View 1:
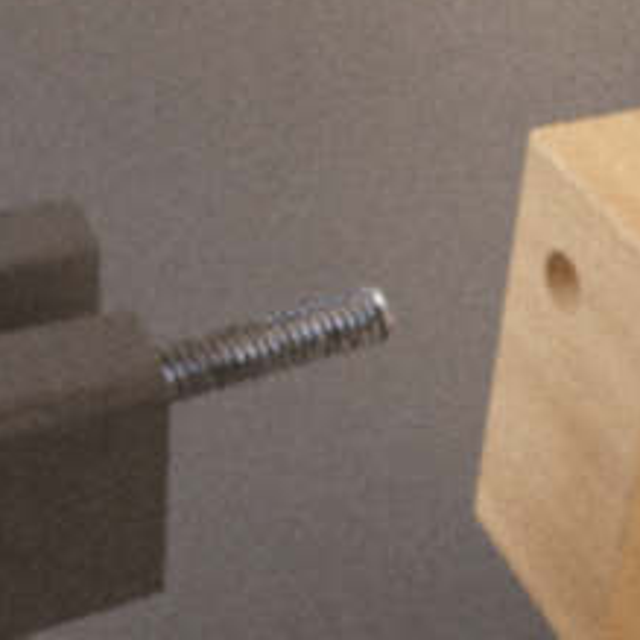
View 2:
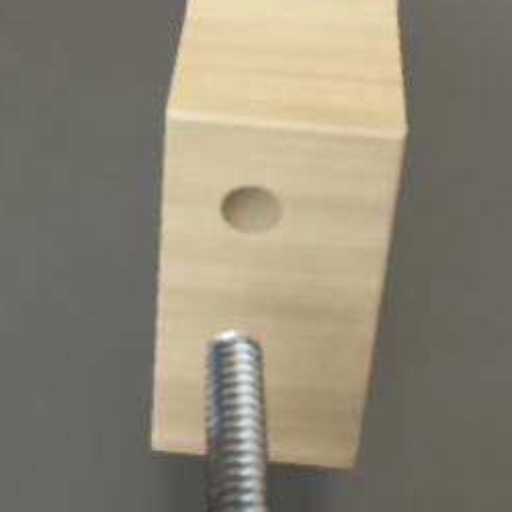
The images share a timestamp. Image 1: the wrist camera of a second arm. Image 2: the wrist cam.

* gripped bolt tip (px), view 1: [377, 313]
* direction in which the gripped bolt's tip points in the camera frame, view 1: [0.90, -0.15, 0.41]
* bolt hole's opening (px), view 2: [251, 210]
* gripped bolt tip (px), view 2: [233, 349]
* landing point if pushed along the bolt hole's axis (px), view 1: [561, 273]
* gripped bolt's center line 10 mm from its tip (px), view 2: [236, 429]

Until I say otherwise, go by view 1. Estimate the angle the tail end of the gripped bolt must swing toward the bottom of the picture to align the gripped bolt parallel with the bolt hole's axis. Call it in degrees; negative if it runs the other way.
-3.5

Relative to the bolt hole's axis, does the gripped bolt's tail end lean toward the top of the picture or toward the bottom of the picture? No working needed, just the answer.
down

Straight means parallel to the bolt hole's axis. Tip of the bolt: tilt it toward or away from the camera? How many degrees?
Toward, 4.3°
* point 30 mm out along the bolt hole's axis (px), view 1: [318, 337]
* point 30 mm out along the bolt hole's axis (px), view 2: [232, 412]
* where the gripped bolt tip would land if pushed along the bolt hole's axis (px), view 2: [247, 202]
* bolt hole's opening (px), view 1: [562, 283]

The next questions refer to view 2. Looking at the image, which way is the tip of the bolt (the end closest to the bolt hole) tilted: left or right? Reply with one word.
left
